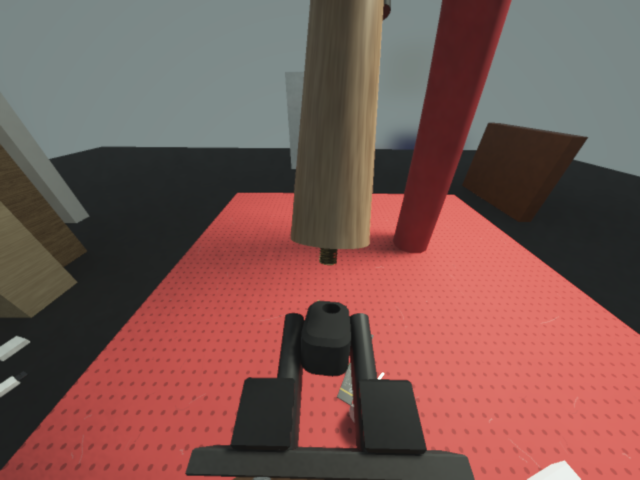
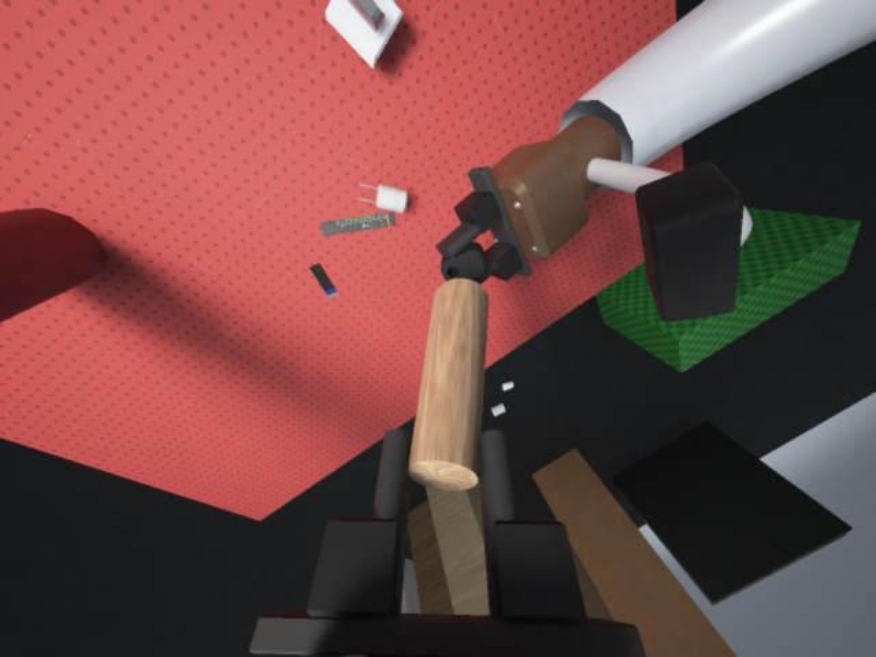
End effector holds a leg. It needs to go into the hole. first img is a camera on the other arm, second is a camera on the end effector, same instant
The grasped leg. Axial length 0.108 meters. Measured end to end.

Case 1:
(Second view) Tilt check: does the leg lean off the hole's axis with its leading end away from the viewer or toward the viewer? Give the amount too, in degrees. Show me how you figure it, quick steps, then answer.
Leading end at (462, 293)
50 mm back along its center line: (455, 350)
If it were straight, that would be at (463, 350)
The difference has a component of 0.6 px away from the viewer
At about 1.48 px/mm, that's 0.6 / 1.48 = 0.4 mm
Its tail end leans asin(0.4 / 50) = 0° that way
=> 0°
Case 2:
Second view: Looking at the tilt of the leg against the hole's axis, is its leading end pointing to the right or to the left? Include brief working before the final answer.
Leading end at (462, 293)
50 mm back along its center line: (455, 350)
If it were straight, that would be at (463, 350)
The difference has a component of 7.1 px to the left
At about 2.08 px/mm, that's 7.1 / 2.08 = 3.4 mm
Its tail end leans asin(3.4 / 50) = 4° that way, so its leading end points to the right
=> Right
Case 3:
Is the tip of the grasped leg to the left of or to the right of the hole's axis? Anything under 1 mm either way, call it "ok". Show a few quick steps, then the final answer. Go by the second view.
Leading end at (462, 293), hole at (453, 272)
Gap along the axis ≈ 25.4 mm
Pushed straight in, it lands at (461, 272)
Its miss has a component of 8.6 px to the right
Scale that way ≈ 1.47 px/mm
Offset = 8.6 / 1.47 = 5.9 mm
=> Right
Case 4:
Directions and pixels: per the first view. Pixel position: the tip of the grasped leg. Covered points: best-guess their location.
(327, 262)
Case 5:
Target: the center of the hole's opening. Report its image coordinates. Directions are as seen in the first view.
(331, 308)
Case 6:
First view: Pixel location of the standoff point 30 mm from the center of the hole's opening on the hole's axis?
(334, 249)
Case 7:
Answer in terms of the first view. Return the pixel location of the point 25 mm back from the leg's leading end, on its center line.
(332, 203)
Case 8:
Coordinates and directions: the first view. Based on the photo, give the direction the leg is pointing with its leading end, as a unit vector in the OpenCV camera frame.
[-0.06, 0.98, 0.19]
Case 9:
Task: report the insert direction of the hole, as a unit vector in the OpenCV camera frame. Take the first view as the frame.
[-0.03, 0.97, 0.26]
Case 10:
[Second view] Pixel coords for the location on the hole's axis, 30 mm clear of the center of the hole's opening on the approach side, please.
(452, 297)
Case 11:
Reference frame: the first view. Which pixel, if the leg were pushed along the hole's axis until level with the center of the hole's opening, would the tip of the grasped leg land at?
(325, 314)
